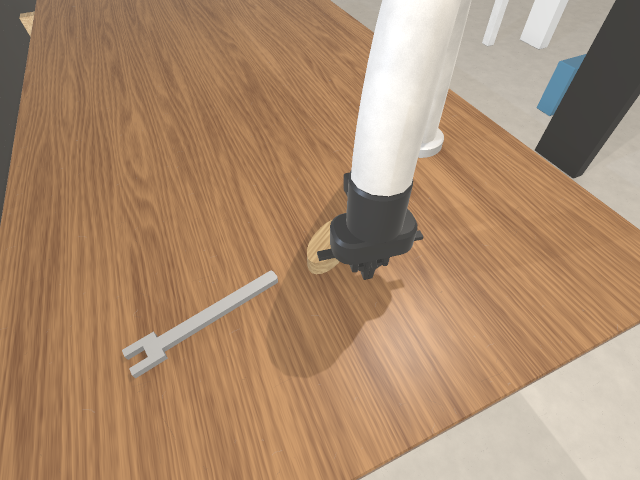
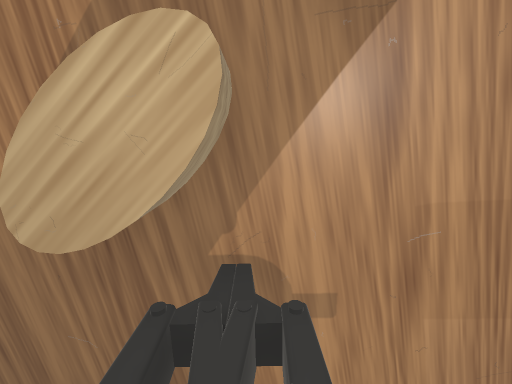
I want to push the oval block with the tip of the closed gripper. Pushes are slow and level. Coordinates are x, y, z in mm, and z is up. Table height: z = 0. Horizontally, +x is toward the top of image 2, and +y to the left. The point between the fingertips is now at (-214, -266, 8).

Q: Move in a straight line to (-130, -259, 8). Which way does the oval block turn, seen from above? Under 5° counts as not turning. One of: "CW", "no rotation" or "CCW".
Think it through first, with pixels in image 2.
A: The push goes from (236, 279) to (212, 64).
In image 2, it goes mostly up.
The center of mass is at (128, 143). Projected to the push's height, it's at (135, 143).
The push's line passes right of the center of mass.
Pushing up, right of the center of mass, turns it counterclockwise.
Answer: CCW

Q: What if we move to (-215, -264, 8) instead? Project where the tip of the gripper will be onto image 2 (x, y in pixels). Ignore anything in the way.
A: (232, 281)

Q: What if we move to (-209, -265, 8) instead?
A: (234, 269)
